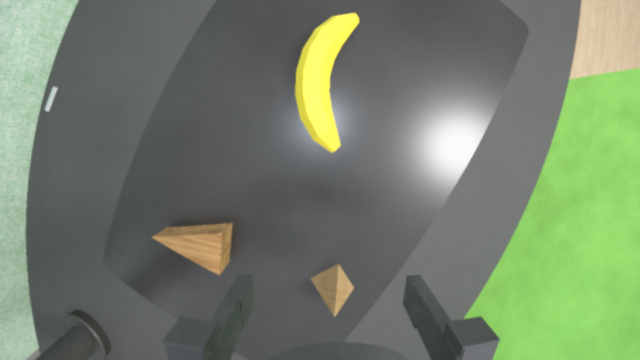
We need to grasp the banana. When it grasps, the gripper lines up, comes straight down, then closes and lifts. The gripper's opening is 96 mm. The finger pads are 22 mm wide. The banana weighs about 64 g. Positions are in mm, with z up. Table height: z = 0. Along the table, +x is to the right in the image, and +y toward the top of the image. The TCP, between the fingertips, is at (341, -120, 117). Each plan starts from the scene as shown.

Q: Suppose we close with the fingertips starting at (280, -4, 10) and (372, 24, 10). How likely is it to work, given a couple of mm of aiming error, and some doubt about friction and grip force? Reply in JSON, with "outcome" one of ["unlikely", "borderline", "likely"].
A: {"outcome": "likely"}

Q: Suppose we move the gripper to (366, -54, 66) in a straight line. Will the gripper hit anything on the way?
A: No.
